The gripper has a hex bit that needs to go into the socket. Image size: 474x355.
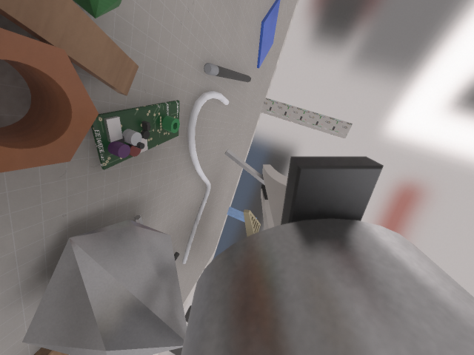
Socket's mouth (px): [175, 126]
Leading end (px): [226, 151]
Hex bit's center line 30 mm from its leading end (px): [262, 179]
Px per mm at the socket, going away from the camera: 0.9
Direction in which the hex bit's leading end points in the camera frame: [-0.79, -0.61, -0.04]
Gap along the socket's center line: 37.4 mm
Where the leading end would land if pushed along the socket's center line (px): [177, 133]

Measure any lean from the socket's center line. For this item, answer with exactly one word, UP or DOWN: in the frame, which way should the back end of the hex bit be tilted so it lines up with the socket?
UP

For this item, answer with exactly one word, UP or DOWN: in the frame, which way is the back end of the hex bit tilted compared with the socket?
DOWN

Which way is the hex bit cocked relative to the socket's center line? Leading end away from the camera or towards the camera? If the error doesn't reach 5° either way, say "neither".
Towards

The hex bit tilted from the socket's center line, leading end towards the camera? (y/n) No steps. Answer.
Yes

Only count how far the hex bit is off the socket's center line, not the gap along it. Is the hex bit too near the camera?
No

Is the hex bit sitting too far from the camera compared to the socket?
Yes

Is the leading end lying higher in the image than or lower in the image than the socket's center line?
Lower

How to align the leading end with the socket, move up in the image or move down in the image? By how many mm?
Up, 4.3 mm

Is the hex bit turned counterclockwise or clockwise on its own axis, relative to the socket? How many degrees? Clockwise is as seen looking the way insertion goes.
Hard to tell from this view: probably between 18.0° clockwise and 38.0° counterclockwise. A closer look or another angle would help.
